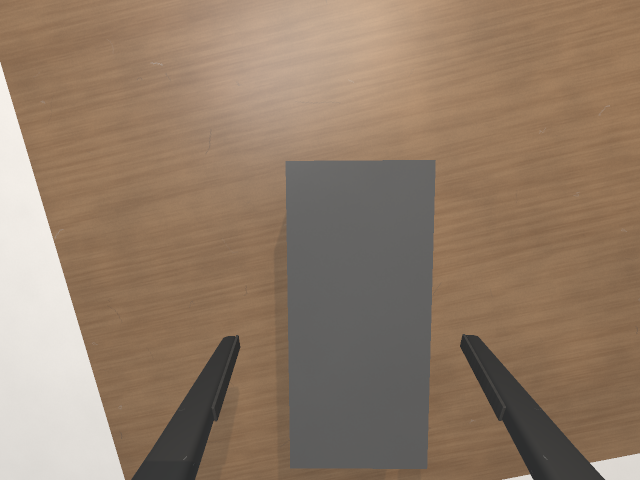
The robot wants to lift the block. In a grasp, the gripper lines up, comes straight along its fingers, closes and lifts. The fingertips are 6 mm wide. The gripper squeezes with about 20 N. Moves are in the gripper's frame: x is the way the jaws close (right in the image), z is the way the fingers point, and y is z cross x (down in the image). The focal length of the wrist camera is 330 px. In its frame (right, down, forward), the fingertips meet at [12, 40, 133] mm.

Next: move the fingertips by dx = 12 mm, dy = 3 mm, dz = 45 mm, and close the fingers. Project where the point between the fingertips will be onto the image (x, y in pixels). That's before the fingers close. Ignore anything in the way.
[365, 285]

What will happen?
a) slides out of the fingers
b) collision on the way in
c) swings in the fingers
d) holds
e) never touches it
d

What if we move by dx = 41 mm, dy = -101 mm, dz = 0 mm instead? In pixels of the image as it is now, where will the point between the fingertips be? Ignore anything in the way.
[510, 51]

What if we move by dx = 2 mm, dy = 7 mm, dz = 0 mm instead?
[354, 354]

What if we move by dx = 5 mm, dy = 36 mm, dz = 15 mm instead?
[356, 374]

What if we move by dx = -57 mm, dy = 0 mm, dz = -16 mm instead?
[194, 373]
